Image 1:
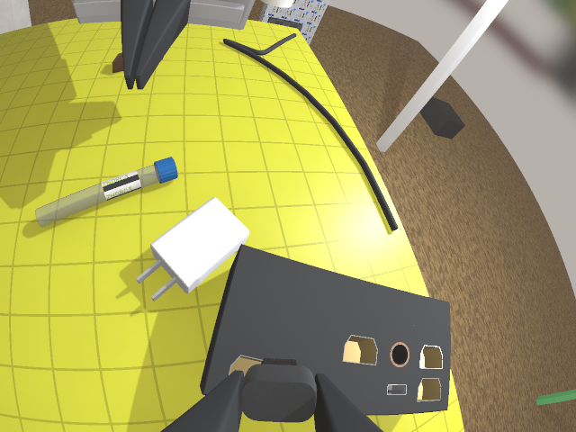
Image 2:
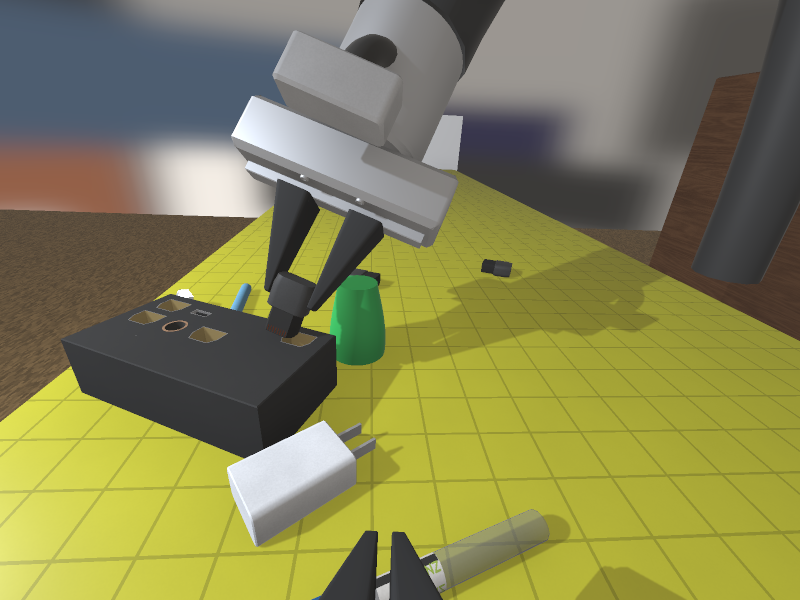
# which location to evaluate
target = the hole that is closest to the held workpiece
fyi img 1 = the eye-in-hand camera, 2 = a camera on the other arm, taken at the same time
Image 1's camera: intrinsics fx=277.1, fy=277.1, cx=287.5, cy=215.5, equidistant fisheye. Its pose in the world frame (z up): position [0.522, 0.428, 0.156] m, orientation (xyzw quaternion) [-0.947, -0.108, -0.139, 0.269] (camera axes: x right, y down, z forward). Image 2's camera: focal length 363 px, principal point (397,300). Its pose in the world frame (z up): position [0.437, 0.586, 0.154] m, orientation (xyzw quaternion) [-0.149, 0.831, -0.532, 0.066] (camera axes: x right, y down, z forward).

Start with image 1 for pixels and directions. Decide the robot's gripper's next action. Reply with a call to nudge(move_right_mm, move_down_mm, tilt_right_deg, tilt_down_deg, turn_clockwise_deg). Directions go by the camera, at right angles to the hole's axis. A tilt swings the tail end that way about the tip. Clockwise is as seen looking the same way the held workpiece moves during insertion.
nudge(-10.2, 0.9, 17, -14, 11)
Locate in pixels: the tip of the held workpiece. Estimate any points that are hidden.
(279,372)
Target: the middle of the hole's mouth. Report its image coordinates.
(252,373)
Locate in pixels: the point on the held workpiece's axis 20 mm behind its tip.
(278,388)
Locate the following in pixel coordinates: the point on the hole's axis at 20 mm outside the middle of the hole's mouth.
(264,376)
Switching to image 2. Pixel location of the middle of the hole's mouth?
(297,338)
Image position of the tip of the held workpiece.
(280,331)
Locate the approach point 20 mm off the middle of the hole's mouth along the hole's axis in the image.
(294,308)
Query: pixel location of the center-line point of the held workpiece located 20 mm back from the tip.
(290,301)
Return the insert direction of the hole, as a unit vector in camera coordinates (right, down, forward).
[-0.05, 0.90, 0.43]
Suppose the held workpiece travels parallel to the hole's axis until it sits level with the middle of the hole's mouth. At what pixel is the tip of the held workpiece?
(280,337)
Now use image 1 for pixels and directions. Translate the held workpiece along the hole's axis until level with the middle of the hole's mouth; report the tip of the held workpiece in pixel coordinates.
(276,372)
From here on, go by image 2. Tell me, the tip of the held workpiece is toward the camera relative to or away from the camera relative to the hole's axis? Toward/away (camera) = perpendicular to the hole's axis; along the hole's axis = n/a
Away
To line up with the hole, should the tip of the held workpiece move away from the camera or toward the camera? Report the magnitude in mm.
4.1 mm toward
